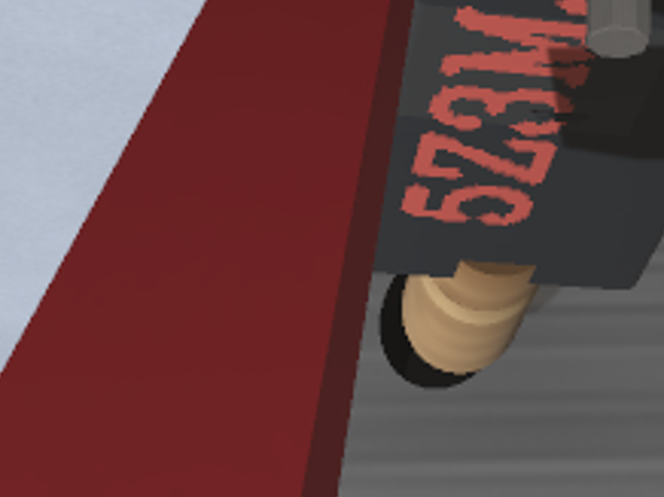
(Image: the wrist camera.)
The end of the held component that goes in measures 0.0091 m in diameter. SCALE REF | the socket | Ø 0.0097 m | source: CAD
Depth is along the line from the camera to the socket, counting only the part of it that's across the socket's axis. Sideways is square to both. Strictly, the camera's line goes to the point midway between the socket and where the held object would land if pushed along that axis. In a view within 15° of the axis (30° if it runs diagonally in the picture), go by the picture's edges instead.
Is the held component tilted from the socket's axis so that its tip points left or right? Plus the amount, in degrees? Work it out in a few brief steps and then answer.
Tip at (462, 304)
30 mm back along its center line: (532, 126)
If it were straight, that would be at (418, 142)
The difference has a component of 114.5 px right
At about 17.22 px/mm, that's 114.5 / 17.22 = 6.6 mm
Its rear end leans asin(6.6 / 30) = 13° that way, so its tip points left
Answer: 13 degrees left
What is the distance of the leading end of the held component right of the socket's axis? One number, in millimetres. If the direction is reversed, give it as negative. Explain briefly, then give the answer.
Tip at (462, 304), socket at (443, 313)
Gap along the axis ≈ 2.1 mm
Pushed straight in, it lands at (465, 313)
Its miss has a component of 20.8 px right
Scale that way ≈ 14.13 px/mm
Offset = 20.8 / 14.13 = 1.5 mm
Answer: 1.5
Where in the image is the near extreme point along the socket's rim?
(463, 382)
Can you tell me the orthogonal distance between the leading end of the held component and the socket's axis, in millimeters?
1.6
